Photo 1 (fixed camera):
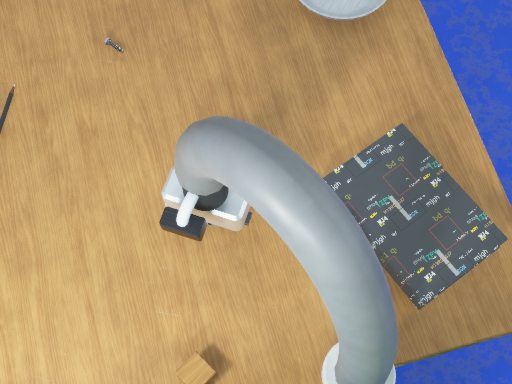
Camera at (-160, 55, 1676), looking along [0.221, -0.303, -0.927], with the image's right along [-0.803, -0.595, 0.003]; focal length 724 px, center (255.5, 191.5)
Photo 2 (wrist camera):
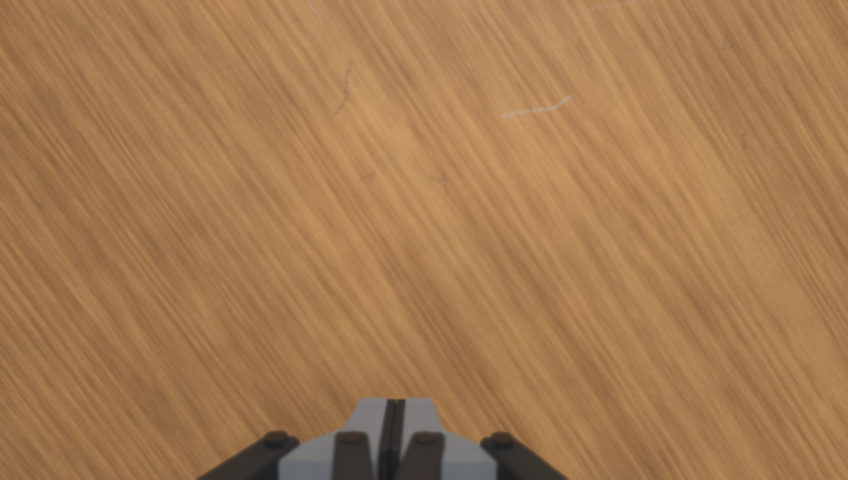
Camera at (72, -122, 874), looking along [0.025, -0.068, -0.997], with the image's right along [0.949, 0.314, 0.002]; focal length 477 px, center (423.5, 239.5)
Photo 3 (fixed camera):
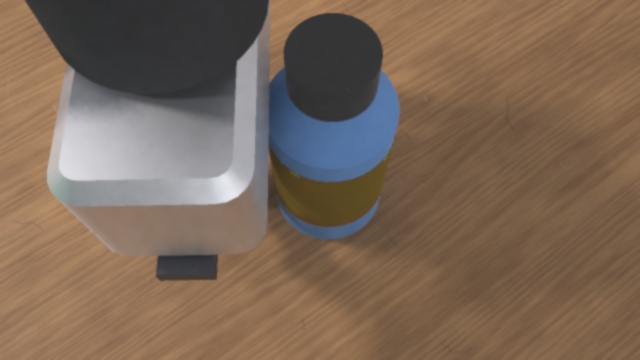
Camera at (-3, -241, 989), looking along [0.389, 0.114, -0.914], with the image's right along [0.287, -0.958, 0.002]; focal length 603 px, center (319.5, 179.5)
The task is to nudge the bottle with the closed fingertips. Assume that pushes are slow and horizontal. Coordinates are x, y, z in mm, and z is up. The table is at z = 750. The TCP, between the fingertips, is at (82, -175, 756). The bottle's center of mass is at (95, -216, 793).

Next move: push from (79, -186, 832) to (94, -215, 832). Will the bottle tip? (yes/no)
yes
